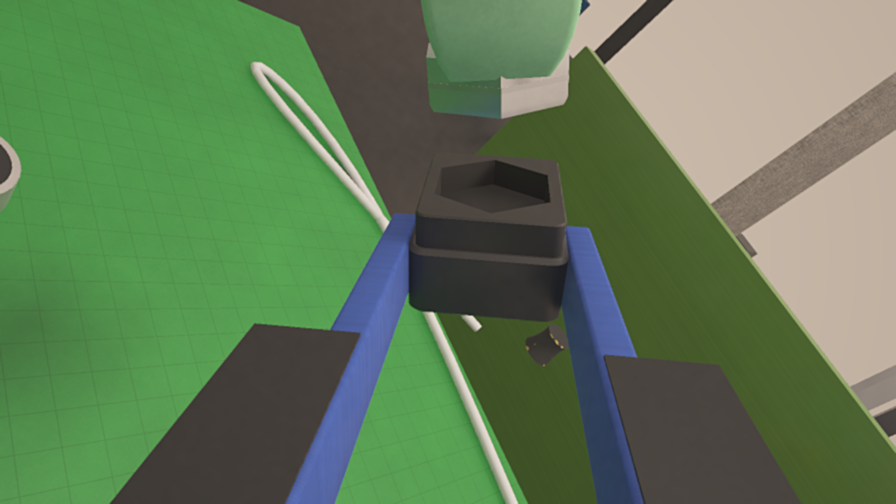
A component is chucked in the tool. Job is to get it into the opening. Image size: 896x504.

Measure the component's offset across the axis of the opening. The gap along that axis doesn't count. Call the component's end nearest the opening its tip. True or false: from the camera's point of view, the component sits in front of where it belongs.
True

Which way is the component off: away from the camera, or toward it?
toward

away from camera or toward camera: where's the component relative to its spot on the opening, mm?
toward camera, 10.5 mm

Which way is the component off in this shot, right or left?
It's off to the left.

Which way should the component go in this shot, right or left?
It should go right.

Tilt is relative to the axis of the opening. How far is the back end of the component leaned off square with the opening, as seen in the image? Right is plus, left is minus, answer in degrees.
-5°

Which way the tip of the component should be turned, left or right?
It should be turned to the left.

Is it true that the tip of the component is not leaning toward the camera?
No

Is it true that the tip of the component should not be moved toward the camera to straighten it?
Yes
